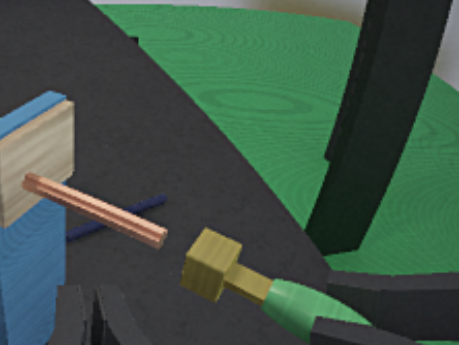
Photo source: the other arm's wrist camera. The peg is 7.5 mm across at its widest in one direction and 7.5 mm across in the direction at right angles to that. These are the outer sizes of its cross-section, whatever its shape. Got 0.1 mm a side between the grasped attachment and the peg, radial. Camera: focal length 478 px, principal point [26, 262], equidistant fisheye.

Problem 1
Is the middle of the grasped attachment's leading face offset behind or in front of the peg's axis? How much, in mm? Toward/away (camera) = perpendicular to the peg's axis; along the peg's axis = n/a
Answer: Can't tell exactly from this view: probably between 6.0 mm in front and 7.0 mm behind. I'd look again from closer, or from another side.

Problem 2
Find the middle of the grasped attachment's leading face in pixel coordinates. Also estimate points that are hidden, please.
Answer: [192, 256]

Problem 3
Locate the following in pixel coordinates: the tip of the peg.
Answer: [162, 239]

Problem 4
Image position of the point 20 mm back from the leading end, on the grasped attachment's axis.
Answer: [241, 280]

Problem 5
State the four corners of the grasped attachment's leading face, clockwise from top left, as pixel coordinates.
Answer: [205, 226], [198, 258], [178, 286], [186, 254]

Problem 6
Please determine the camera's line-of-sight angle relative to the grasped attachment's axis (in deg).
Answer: 79

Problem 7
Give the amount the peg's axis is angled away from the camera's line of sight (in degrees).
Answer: 75

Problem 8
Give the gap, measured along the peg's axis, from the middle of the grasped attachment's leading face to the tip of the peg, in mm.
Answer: 12.0

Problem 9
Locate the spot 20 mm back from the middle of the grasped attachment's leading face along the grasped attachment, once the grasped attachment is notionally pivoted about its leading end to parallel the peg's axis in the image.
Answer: [241, 279]

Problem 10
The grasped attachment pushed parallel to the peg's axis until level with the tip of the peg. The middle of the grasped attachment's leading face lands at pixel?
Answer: [163, 243]

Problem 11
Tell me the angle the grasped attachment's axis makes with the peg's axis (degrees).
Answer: 1
